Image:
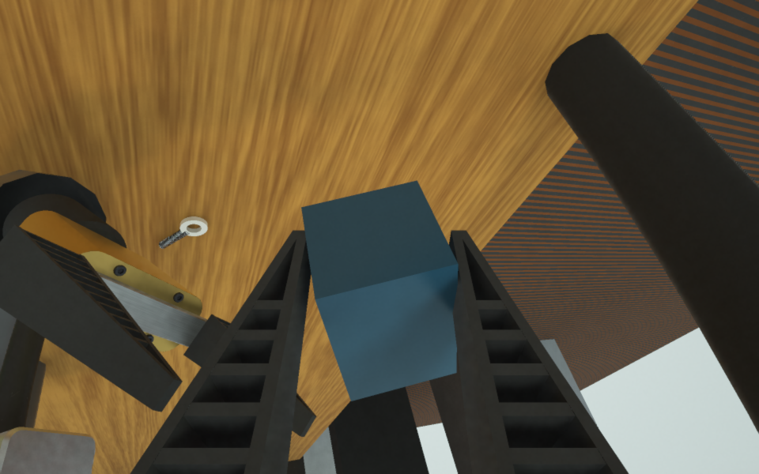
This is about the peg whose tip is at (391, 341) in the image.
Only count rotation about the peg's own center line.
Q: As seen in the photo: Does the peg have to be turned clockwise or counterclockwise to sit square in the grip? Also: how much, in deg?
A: clockwise, 13 degrees

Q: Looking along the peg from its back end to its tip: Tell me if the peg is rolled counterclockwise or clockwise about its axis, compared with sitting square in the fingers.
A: counterclockwise
